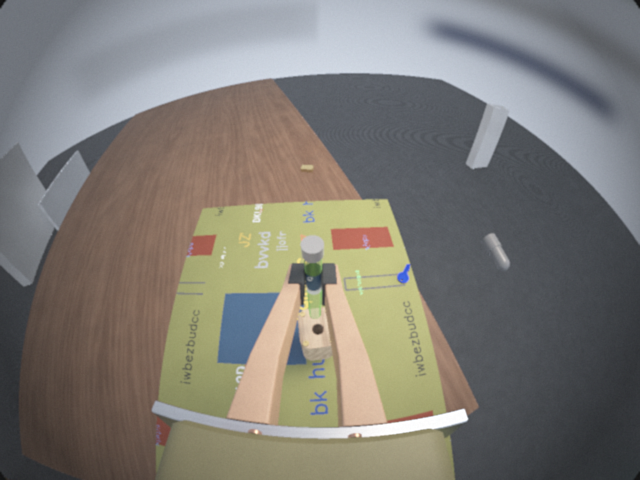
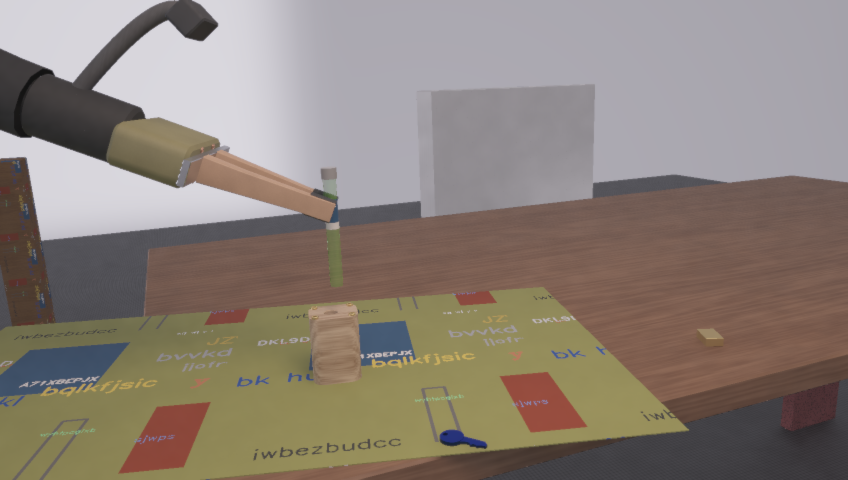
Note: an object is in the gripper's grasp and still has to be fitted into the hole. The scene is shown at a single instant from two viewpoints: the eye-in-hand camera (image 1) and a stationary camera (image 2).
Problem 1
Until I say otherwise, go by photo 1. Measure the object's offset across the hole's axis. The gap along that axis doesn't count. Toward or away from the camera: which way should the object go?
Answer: Toward the camera

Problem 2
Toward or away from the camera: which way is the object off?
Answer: Away from the camera
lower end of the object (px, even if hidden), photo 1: (315, 314)
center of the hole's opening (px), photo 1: (317, 329)
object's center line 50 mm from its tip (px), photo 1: (314, 289)
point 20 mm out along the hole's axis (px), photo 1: (317, 322)
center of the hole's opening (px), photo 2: (330, 312)
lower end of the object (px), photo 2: (336, 285)
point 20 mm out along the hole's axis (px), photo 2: (329, 291)
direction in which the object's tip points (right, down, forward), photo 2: [0.04, 0.97, 0.23]
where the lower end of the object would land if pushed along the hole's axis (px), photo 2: (338, 310)
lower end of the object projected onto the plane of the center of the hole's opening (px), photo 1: (315, 322)

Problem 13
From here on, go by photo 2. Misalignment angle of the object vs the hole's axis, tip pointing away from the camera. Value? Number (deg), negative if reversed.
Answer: -0.1
